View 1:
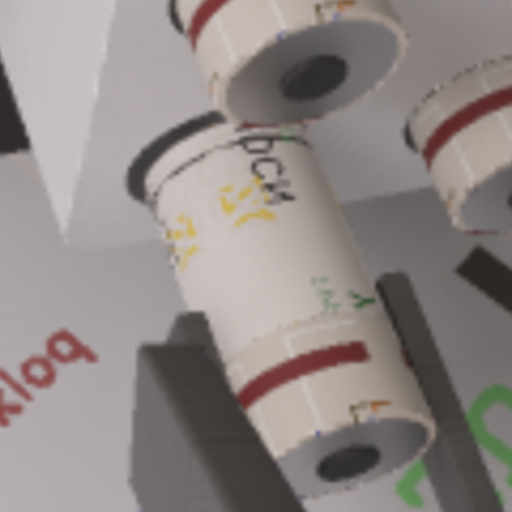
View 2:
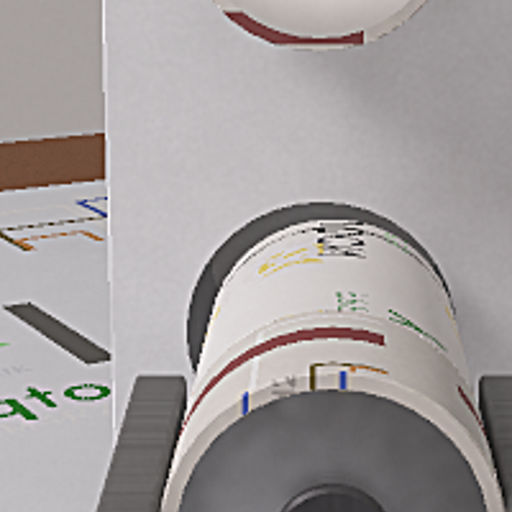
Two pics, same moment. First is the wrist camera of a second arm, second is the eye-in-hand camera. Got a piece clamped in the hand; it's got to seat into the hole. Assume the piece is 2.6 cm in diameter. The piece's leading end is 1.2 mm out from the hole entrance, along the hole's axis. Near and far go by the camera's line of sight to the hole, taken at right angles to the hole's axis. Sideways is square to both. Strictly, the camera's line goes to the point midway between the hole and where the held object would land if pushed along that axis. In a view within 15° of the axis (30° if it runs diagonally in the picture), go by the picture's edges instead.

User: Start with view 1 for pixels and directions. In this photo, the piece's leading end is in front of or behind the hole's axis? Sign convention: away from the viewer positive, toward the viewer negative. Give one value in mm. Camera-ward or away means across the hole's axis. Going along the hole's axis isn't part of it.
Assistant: +1

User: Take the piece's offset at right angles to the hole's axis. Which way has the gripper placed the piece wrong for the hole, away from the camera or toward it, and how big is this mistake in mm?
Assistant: Away from the camera, 1 mm.

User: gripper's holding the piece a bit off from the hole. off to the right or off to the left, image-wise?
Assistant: to the right

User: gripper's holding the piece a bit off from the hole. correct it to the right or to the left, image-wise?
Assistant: to the left
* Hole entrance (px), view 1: [215, 158]
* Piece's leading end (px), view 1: [225, 163]
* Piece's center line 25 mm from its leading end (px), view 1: [283, 304]
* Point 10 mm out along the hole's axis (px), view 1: [238, 212]
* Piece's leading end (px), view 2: [332, 339]
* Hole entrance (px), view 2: [321, 333]
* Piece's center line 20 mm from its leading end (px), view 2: [332, 403]
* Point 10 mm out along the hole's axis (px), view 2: [320, 363]
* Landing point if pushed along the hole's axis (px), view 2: [332, 335]
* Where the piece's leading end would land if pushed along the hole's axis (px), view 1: [223, 157]

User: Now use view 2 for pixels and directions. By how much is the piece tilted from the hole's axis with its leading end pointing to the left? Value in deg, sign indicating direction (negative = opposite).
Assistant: 0
